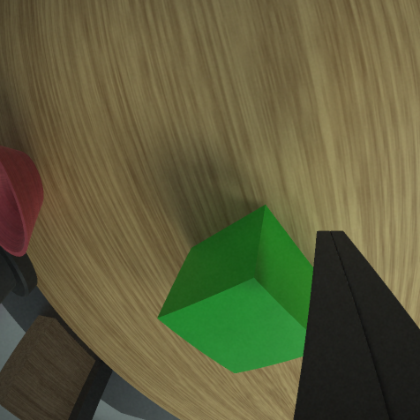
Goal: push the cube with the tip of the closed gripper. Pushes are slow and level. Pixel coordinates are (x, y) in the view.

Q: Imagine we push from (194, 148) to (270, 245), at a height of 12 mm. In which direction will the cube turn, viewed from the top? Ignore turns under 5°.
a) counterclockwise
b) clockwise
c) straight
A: b
